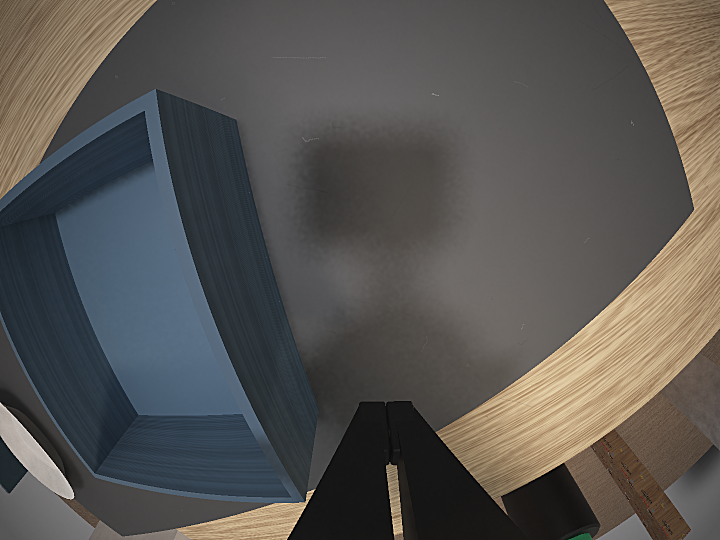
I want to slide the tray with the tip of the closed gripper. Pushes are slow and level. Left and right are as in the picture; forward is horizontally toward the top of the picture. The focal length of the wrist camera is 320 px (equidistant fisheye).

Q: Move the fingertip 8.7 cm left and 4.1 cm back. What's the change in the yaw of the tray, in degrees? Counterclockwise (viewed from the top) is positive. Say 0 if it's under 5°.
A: -39
